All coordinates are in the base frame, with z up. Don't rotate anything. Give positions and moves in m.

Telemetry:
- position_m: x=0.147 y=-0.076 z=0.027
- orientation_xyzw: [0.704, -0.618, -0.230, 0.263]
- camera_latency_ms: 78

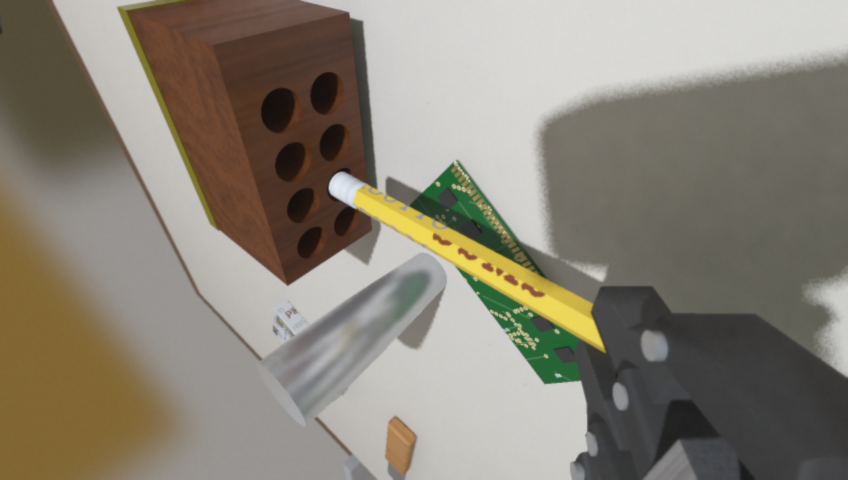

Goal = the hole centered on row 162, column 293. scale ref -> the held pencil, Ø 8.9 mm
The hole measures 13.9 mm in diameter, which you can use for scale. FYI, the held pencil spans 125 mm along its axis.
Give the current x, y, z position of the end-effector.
x=0.147 y=-0.076 z=0.027
